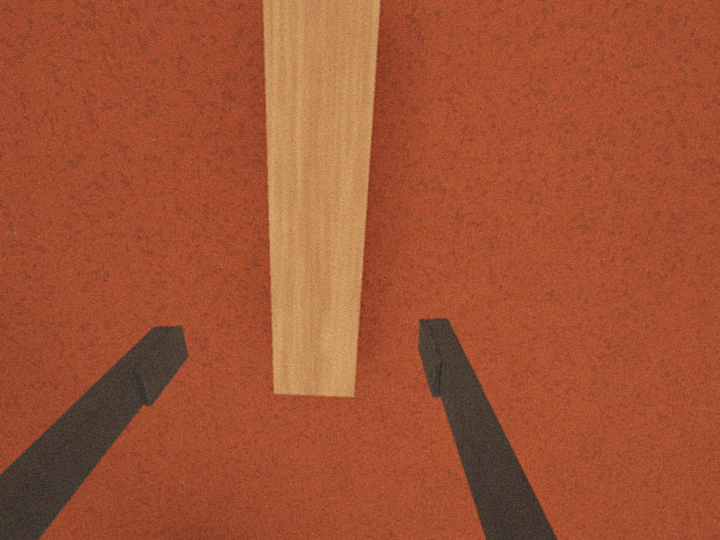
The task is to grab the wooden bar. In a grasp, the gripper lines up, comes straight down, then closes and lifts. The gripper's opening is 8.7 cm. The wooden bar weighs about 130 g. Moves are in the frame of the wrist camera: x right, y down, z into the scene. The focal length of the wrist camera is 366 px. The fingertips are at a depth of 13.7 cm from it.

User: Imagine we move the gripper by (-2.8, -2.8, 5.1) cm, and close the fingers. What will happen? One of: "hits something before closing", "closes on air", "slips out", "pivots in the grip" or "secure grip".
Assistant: hits something before closing

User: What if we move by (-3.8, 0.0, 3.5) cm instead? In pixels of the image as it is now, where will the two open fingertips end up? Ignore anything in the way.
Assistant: (139, 326) and (324, 321)

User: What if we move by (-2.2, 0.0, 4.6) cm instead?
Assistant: (185, 322) and (358, 317)
